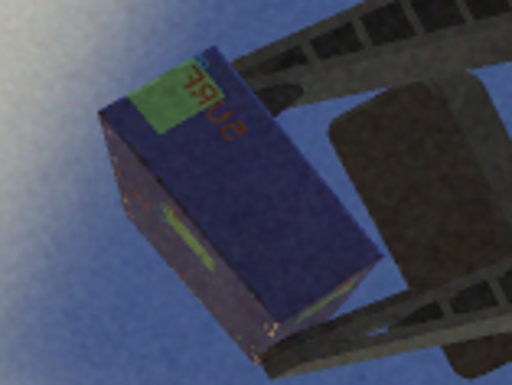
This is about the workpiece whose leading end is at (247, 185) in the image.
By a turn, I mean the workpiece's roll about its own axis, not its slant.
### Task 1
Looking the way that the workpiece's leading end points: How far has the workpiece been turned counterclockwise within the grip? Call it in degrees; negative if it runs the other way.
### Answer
-11

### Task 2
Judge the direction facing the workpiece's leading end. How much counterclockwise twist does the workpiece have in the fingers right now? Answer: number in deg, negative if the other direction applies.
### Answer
+11

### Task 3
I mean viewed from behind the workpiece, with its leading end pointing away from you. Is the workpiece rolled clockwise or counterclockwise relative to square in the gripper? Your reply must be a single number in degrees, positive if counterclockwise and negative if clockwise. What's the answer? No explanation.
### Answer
-11
